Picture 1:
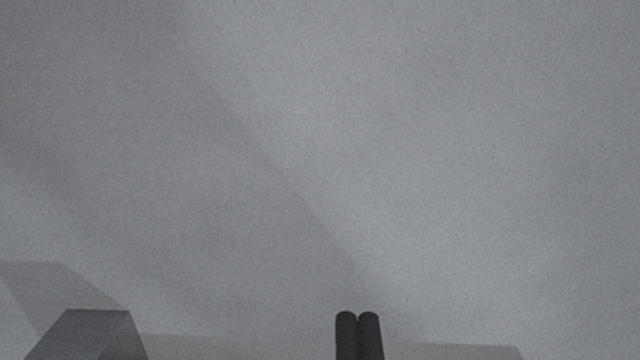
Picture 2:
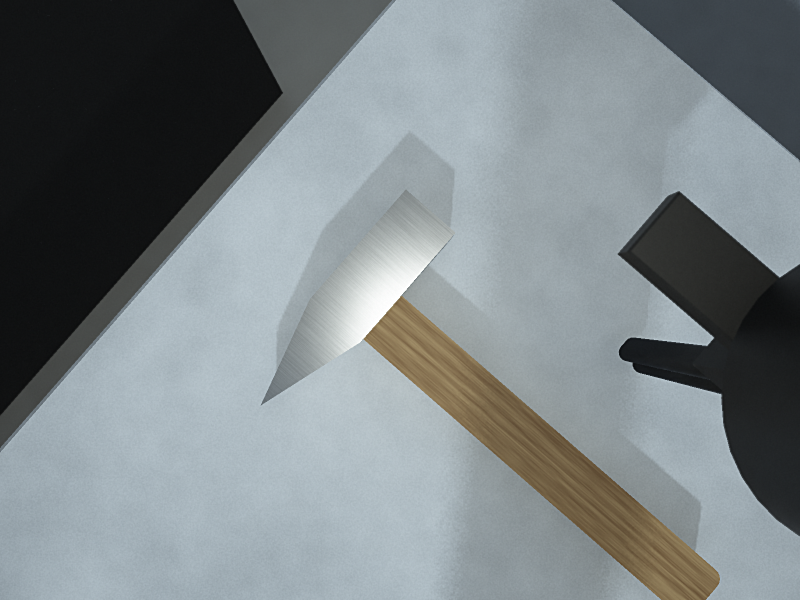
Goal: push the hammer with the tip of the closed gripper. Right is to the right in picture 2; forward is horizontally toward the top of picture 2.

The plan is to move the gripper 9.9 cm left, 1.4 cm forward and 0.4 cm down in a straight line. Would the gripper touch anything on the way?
Yes.
